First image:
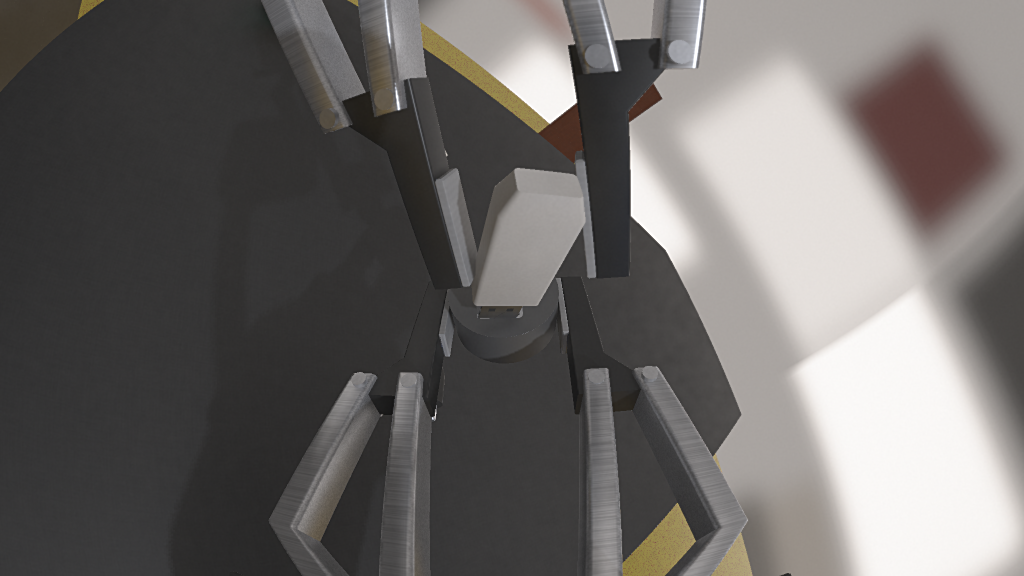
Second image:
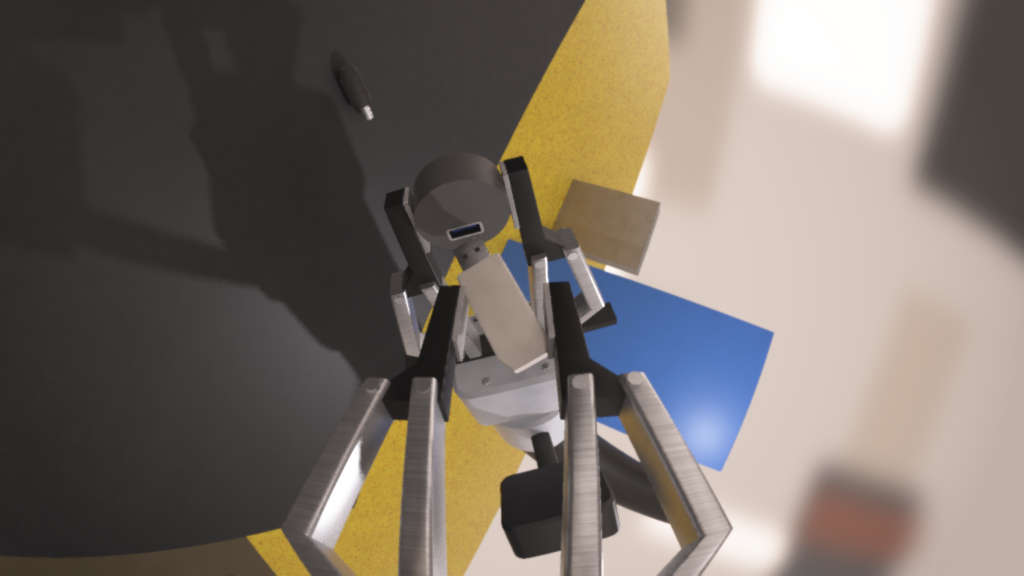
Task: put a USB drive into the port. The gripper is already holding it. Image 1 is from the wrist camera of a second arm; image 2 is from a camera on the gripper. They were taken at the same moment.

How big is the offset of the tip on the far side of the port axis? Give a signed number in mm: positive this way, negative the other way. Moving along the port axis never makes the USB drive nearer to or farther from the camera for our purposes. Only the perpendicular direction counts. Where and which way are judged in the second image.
4
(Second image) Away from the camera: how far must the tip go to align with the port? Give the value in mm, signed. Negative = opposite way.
-4
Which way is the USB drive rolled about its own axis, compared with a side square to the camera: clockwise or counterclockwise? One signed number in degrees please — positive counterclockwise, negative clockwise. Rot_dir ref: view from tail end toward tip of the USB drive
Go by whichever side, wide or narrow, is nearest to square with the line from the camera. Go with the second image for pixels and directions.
4
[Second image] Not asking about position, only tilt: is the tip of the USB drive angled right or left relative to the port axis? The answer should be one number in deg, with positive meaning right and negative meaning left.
-16
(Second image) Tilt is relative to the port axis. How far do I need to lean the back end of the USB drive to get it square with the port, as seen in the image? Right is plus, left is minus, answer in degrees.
-16°
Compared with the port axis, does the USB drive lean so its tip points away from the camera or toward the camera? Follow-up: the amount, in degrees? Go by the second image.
Toward, 7°
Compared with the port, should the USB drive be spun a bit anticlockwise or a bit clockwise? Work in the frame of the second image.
clockwise
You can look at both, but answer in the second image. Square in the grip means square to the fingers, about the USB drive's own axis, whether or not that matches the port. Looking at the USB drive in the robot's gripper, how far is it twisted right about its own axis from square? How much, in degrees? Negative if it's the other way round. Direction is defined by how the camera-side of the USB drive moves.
-11
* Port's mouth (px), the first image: (499, 309)
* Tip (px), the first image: (496, 311)
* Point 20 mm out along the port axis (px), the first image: (495, 265)
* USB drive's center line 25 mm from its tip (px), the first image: (515, 265)
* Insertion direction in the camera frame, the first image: [0.04, 0.65, 0.76]
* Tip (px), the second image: (467, 244)
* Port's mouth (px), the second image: (465, 231)
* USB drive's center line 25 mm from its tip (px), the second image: (495, 296)
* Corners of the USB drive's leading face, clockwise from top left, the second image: (451, 249), (478, 234), (481, 239), (455, 254)
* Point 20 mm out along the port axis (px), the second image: (472, 272)
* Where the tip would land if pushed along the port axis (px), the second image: (465, 237)
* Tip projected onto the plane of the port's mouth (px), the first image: (497, 319)
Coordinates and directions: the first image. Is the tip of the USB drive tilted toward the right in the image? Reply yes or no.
no
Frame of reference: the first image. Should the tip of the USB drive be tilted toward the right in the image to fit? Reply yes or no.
yes
